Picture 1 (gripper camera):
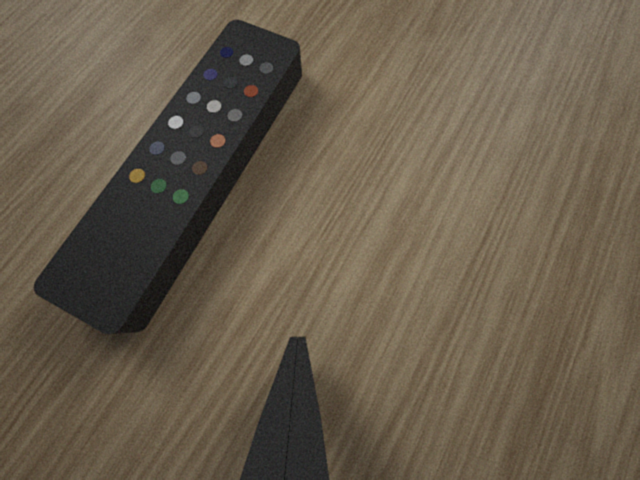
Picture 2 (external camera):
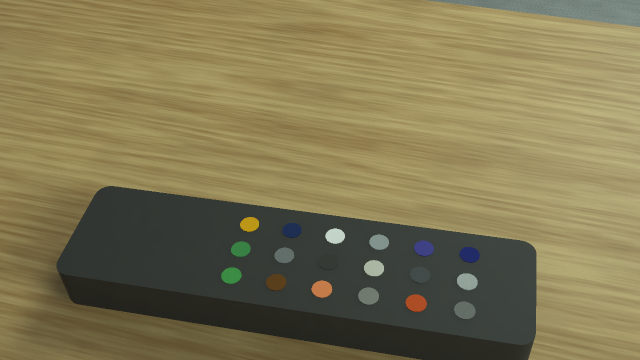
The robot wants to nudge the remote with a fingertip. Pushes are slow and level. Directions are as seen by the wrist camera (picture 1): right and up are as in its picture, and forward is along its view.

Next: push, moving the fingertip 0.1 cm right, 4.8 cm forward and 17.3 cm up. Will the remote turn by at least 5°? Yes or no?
No
